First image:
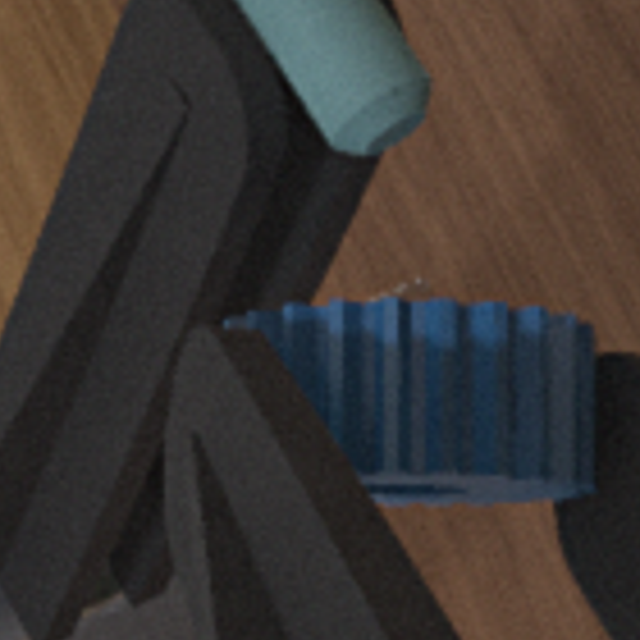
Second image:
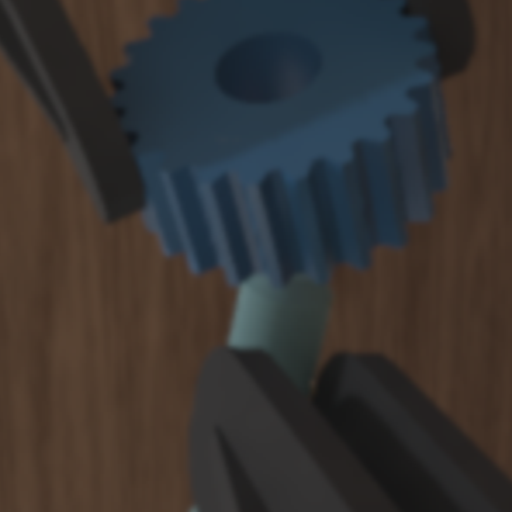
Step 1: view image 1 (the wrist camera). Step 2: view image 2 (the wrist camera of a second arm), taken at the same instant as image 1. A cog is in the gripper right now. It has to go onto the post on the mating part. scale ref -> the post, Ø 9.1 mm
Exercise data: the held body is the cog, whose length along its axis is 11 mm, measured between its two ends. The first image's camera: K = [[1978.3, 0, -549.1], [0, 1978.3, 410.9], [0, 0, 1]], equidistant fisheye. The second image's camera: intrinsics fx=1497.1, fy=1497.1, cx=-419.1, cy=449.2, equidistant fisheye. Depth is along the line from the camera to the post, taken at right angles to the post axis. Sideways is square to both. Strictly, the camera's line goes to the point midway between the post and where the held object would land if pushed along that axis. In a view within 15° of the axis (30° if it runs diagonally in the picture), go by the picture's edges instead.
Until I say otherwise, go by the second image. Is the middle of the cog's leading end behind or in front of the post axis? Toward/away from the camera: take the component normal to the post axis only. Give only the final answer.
In front
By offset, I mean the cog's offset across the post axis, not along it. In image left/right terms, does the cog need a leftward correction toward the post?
No
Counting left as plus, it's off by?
1.6 mm
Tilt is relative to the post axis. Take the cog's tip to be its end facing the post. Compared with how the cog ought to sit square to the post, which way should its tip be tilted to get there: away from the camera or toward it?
Toward it
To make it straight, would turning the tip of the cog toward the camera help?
Yes
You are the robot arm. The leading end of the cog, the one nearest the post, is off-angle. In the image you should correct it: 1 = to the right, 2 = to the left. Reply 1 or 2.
2
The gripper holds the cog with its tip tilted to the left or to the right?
The tip is tilted to the right.
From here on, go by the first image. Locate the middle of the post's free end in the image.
[395, 134]
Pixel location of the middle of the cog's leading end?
[407, 332]
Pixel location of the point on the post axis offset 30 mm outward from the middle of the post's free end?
[609, 492]
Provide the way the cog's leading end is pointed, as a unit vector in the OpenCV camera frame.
[0.06, -0.99, 0.10]
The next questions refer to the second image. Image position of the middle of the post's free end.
[291, 268]
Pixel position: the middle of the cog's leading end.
[293, 169]
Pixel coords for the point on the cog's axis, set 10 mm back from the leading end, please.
[271, 80]
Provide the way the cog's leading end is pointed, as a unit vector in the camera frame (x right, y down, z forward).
[0.48, 0.61, 0.63]
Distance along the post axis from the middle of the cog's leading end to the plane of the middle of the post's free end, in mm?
12.2 mm
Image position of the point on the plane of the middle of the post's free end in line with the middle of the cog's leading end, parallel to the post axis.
[269, 295]
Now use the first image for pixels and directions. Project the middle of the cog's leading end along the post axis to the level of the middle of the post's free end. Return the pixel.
[323, 193]
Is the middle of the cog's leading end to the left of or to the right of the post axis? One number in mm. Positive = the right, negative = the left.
-7.0
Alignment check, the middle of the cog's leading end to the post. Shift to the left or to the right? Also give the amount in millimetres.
Right, 7.0 mm
